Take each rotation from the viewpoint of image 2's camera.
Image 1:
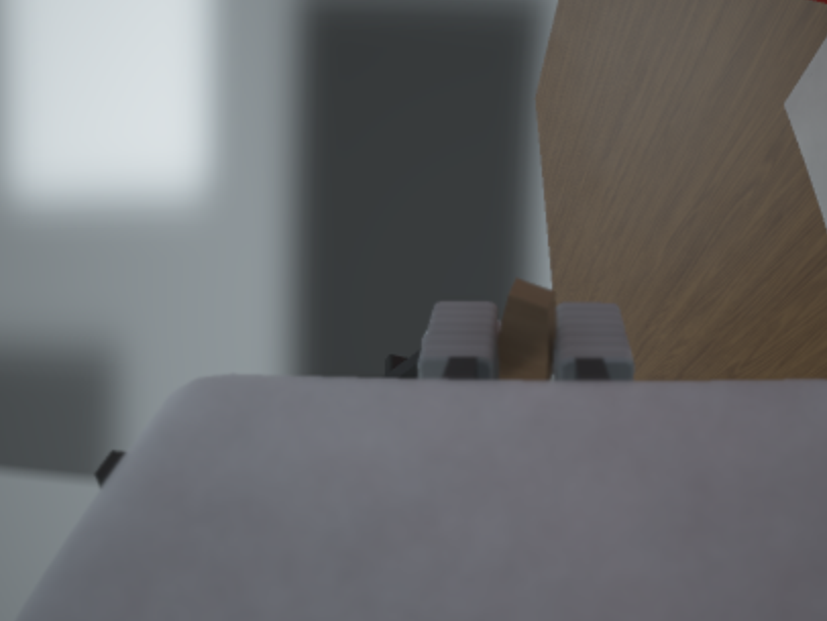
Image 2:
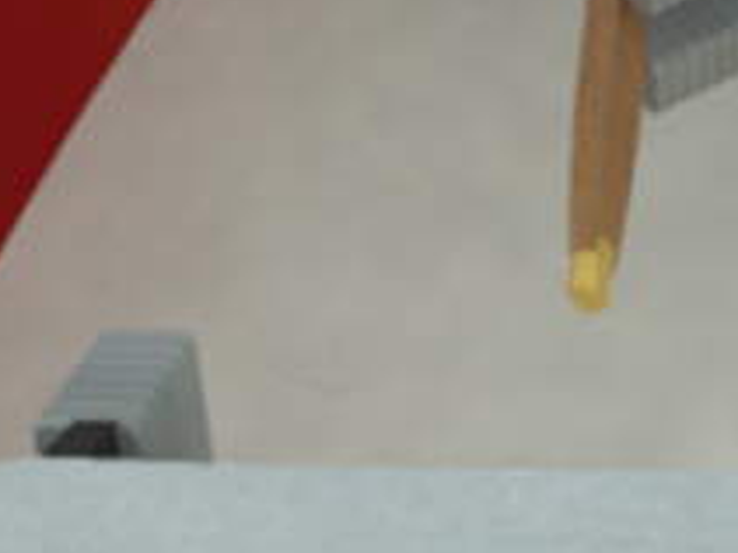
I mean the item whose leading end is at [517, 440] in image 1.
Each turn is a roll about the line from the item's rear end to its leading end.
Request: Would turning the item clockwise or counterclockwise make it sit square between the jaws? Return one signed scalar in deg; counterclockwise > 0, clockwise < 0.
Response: -20
